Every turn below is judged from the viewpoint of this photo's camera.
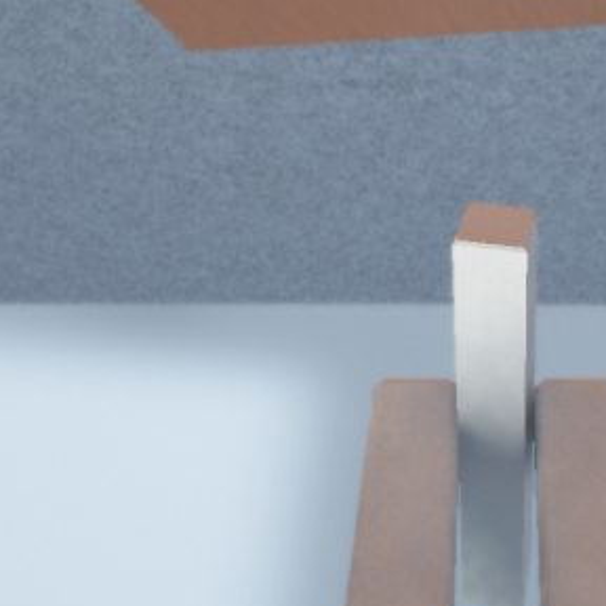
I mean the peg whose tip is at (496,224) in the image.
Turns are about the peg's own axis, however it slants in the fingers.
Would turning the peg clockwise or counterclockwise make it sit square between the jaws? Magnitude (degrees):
Counterclockwise, 11°

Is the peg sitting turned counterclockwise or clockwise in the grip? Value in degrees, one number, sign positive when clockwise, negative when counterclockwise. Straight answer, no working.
11
